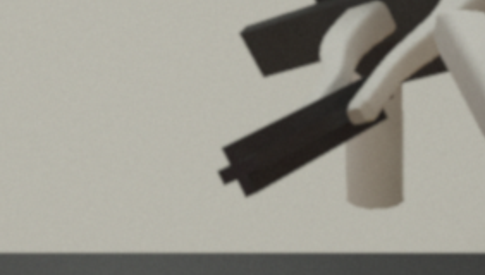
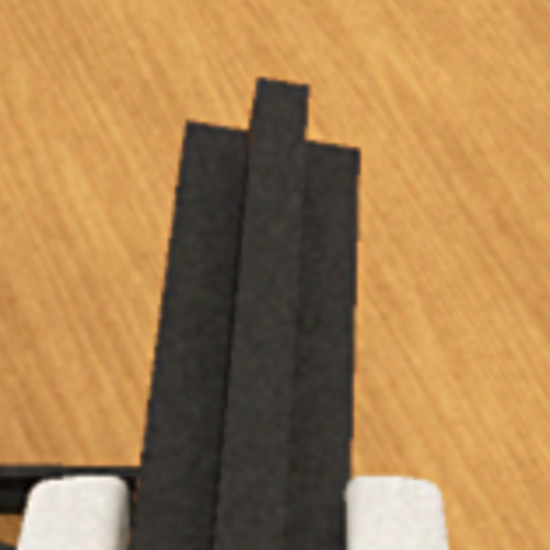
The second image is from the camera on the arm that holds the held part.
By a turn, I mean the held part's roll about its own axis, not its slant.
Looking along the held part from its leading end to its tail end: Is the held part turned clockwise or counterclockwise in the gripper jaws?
Counterclockwise

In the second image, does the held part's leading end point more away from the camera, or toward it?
Away
